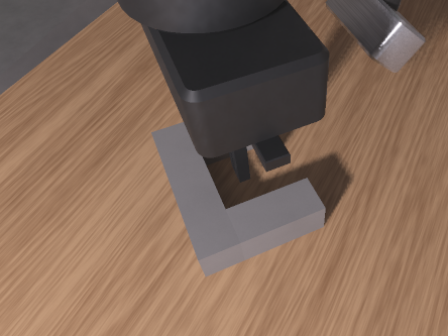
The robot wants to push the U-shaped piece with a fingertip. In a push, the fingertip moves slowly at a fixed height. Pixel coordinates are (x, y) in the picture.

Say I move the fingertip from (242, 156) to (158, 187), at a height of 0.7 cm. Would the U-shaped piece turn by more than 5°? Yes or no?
Yes
